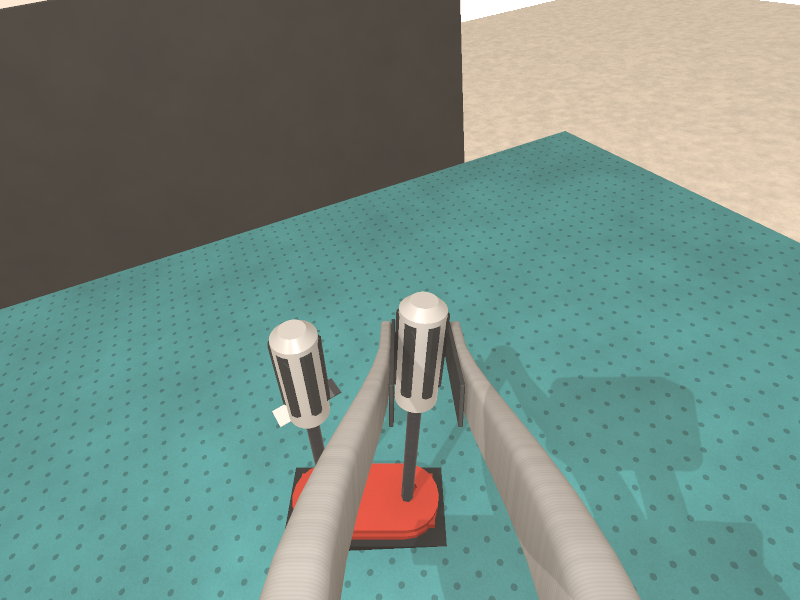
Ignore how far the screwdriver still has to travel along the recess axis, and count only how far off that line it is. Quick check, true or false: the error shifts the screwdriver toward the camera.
True

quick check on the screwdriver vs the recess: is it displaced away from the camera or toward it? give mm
toward the camera, 6.1 mm

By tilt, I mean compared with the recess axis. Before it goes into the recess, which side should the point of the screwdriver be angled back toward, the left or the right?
It should be angled back toward the right.

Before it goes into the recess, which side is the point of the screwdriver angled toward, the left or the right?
It's angled toward the left.

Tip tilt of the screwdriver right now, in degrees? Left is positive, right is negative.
+2°

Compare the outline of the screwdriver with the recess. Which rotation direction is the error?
Clockwise

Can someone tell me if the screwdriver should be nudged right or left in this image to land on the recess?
It should be nudged right.

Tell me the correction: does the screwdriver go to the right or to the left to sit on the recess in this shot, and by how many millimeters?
To the right, 1.4 millimeters

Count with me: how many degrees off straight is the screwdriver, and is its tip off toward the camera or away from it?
6 degrees, toward the camera.
